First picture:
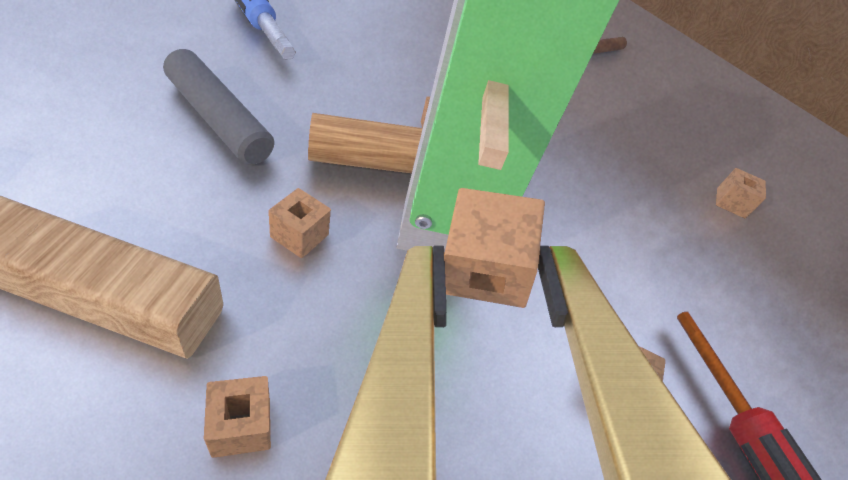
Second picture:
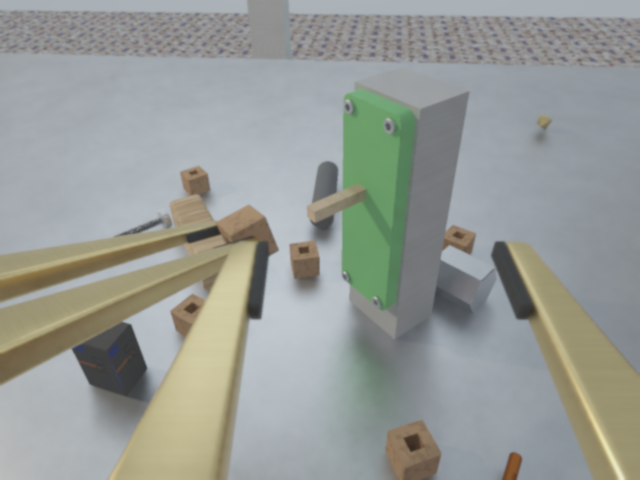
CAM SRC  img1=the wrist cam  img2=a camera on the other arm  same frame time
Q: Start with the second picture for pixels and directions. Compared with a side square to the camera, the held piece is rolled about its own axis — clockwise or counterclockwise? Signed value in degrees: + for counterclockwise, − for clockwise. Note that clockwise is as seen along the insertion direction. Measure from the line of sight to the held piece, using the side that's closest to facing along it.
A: -29
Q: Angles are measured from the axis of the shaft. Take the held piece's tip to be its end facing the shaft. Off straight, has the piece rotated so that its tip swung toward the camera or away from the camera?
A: Toward the camera
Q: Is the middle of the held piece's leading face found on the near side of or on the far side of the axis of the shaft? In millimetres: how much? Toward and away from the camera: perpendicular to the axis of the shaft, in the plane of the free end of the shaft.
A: 3 mm to the near side
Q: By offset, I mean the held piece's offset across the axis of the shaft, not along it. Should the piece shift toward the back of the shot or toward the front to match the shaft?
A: Toward the back
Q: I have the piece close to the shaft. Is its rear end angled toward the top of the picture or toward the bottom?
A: Bottom
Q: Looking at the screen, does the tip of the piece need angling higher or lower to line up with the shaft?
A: Lower
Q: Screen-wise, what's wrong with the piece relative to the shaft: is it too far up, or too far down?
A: It's too far up on the screen.
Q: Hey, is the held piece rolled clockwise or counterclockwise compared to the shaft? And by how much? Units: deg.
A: 12° counterclockwise
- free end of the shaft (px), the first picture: (493, 158)
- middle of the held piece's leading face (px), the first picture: (498, 217)
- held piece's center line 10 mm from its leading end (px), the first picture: (491, 255)
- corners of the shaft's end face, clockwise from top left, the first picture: (485, 146), (508, 152), (500, 170), (478, 164)
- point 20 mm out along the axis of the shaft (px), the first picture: (491, 214)
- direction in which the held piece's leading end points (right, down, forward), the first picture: [0.21, -0.84, 0.50]
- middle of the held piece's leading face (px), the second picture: (264, 227)
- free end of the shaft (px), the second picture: (310, 214)
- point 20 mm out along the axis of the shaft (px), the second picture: (274, 230)
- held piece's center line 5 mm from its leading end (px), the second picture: (254, 232)
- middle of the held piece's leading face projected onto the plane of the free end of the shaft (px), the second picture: (310, 206)
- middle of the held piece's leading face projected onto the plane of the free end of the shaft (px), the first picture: (499, 146)
